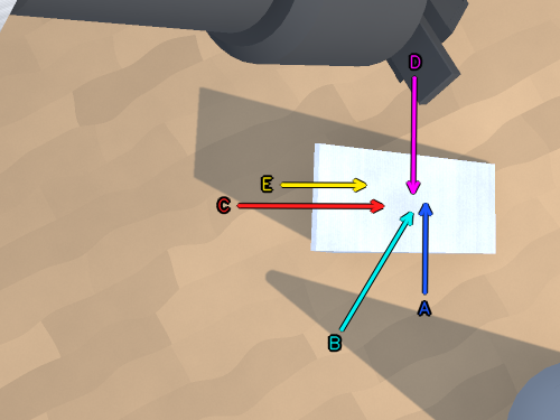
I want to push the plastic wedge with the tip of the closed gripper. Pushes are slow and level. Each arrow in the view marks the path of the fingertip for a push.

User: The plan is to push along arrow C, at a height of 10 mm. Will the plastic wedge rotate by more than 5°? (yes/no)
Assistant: no
